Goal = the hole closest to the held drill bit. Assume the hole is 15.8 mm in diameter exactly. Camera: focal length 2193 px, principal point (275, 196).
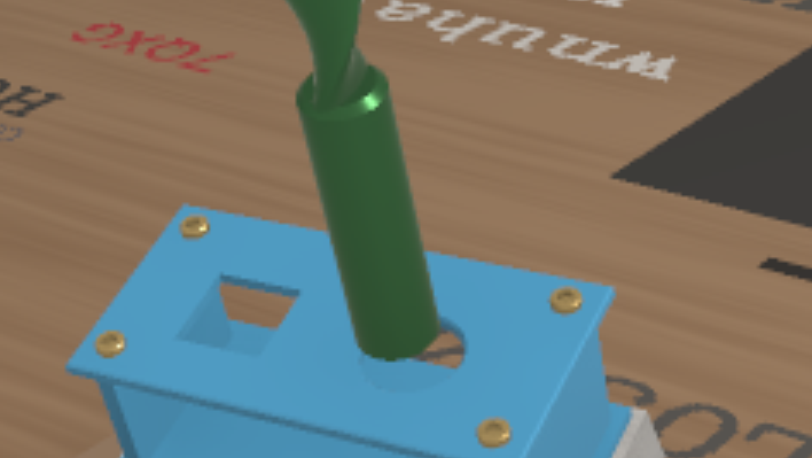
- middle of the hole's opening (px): (411, 351)
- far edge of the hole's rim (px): (403, 316)
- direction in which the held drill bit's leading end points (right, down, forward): [0.20, 0.75, 0.63]
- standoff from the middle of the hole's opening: 3.7 mm
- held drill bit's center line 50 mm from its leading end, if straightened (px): (337, 72)
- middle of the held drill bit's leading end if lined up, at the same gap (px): (407, 334)
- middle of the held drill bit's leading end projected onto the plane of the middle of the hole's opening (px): (402, 353)
